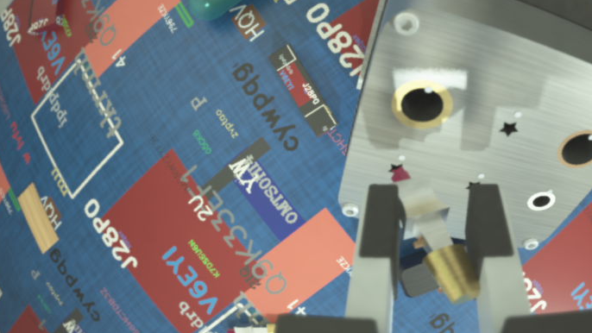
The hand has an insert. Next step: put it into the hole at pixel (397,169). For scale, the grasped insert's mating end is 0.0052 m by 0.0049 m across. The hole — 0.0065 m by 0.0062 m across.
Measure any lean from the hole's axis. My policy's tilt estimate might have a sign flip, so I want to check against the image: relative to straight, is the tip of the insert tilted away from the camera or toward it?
The tip is tilted away from the camera.

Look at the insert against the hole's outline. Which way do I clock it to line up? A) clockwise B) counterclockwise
A

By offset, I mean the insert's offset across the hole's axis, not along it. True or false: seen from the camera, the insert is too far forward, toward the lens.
True

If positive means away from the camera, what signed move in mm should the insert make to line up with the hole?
+11.8 mm

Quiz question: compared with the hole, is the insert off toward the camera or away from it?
Toward it

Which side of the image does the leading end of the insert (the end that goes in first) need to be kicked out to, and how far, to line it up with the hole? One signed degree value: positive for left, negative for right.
-24°

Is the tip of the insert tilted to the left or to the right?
The tip is tilted to the left.
